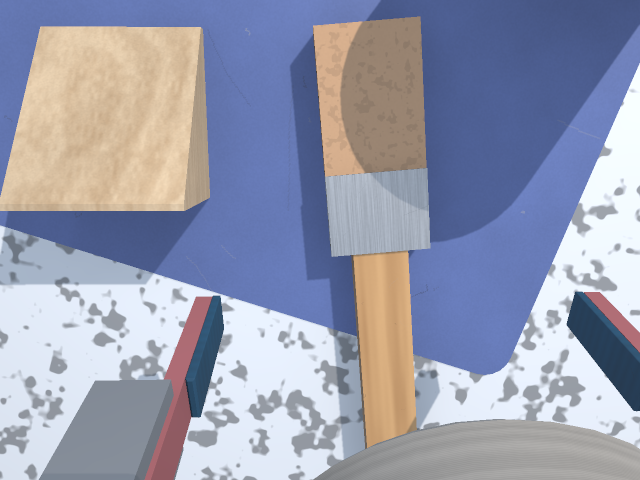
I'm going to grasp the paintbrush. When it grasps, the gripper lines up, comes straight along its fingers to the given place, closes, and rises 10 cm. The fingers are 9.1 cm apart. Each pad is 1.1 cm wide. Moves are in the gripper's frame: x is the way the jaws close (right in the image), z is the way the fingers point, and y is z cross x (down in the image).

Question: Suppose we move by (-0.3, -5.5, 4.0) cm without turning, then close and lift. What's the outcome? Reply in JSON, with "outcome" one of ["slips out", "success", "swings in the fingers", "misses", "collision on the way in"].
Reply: {"outcome": "misses"}
